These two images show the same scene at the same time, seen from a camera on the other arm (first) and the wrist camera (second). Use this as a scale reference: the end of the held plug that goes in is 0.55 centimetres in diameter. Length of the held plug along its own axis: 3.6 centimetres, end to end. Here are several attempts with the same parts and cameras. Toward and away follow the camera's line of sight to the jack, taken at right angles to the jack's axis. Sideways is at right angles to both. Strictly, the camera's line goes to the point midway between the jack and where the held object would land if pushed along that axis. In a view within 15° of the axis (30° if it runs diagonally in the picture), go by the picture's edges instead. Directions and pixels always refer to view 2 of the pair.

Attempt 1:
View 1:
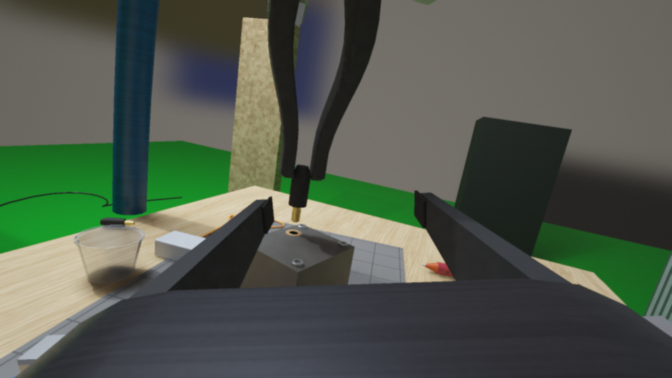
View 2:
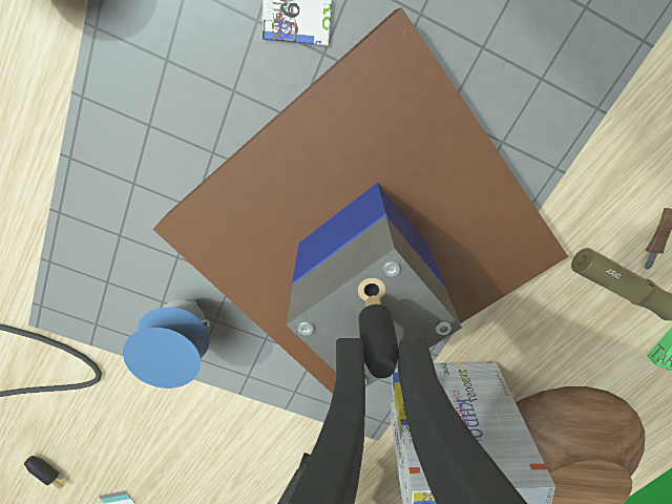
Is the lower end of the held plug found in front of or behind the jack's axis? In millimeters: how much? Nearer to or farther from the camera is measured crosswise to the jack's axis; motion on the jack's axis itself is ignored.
0 mm

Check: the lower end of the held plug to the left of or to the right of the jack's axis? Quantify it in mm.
0 mm

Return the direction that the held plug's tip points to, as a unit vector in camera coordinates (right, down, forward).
[0.00, -0.44, 0.90]

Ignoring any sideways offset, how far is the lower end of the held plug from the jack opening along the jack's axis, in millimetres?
8 mm

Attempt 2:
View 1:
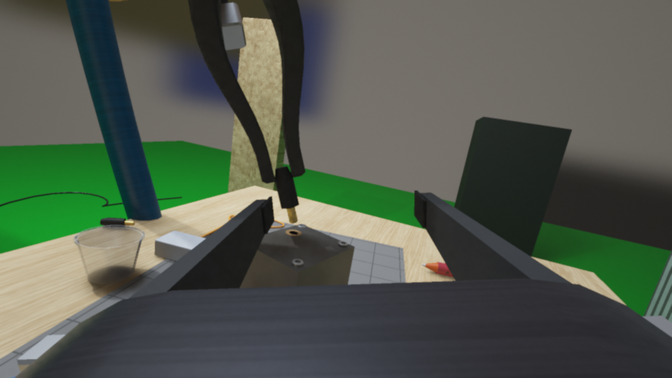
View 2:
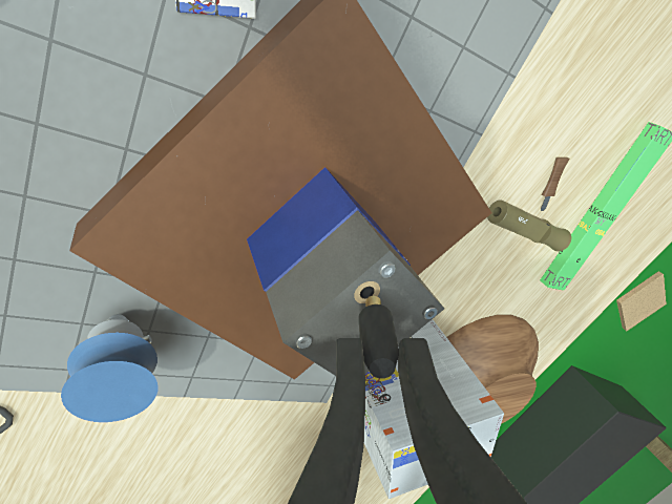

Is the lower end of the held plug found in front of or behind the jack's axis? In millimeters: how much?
in front, 1 mm

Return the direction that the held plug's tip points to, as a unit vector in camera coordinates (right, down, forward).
[0.00, -0.44, 0.90]

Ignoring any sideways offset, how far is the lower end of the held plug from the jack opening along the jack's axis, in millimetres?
6 mm

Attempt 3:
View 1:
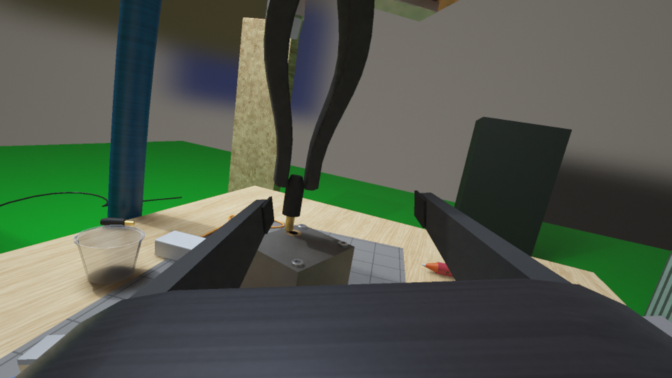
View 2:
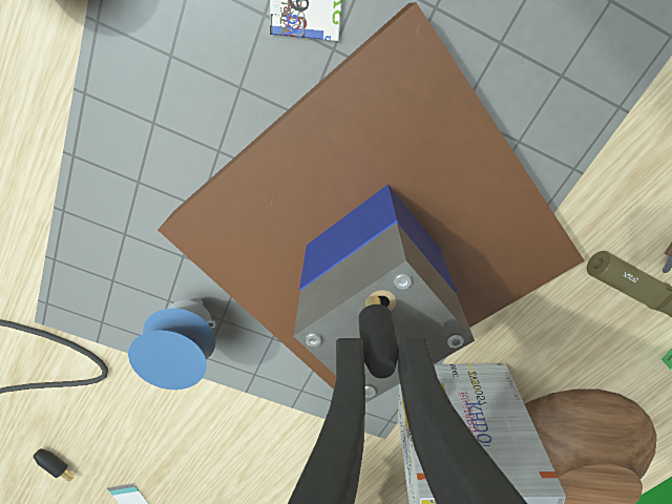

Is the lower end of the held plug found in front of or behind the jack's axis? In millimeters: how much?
in front, 1 mm

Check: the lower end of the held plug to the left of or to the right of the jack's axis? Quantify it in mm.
left, 3 mm

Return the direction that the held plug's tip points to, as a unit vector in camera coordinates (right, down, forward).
[0.00, -0.44, 0.90]

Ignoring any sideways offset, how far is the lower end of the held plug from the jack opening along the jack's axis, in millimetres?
1 mm
